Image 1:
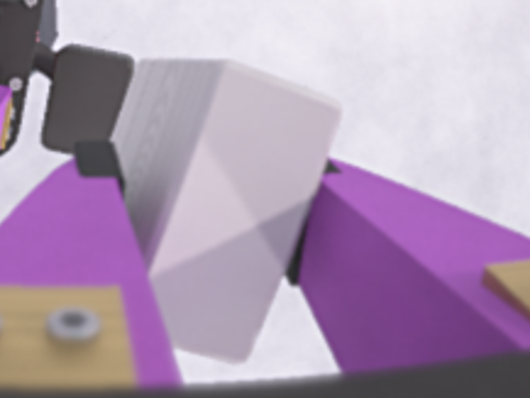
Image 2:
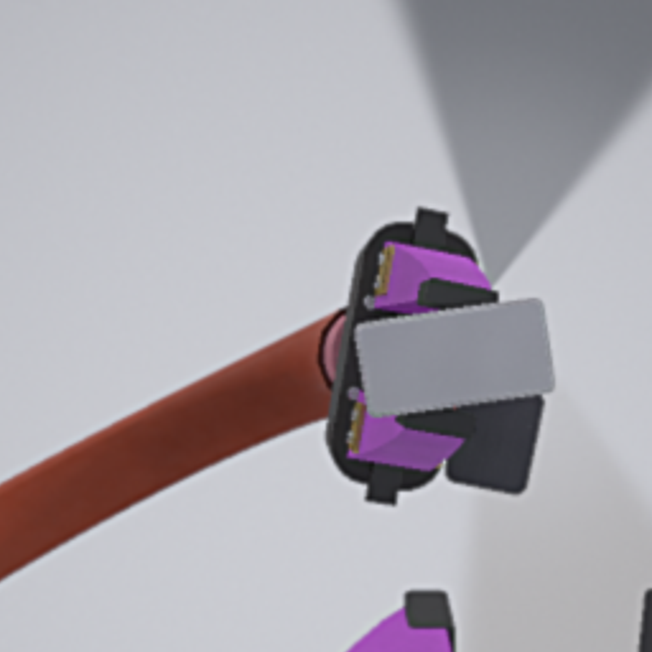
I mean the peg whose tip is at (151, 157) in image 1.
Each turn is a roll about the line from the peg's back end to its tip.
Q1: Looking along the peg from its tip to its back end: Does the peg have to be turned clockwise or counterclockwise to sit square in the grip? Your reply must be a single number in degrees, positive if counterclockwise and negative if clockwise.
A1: -19

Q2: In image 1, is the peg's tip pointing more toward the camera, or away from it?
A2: Away

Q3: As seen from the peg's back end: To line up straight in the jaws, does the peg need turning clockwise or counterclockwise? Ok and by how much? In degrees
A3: Counterclockwise, 19°

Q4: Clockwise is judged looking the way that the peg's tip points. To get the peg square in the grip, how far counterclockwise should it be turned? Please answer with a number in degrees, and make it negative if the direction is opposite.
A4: 19

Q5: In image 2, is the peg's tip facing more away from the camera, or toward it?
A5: Toward
